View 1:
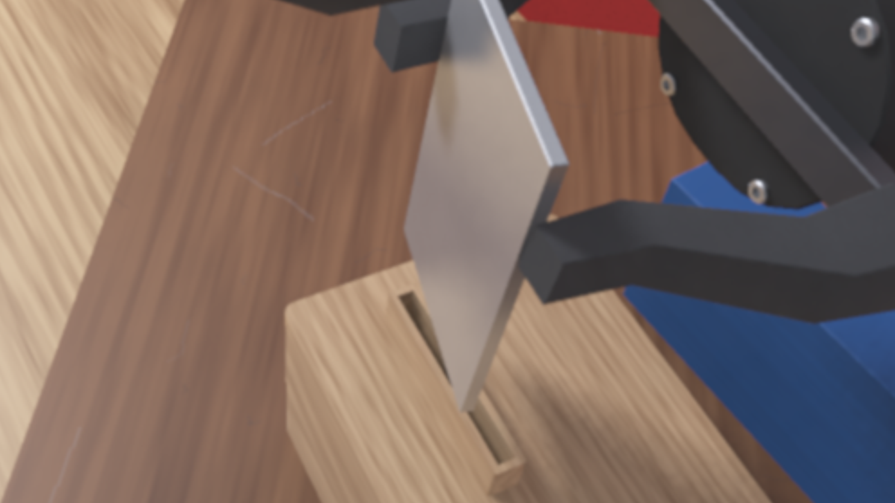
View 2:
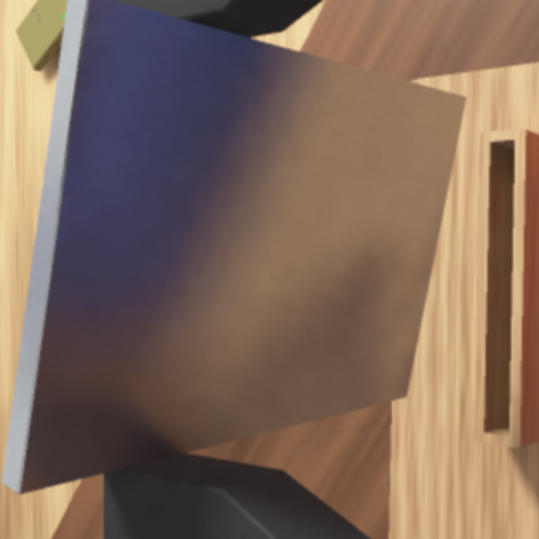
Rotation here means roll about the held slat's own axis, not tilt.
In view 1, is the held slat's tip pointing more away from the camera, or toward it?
Away
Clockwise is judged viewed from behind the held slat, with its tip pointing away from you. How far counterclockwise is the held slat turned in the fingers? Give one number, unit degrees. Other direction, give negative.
-12
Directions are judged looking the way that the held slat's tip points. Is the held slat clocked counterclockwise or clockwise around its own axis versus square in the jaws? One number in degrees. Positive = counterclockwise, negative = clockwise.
-12
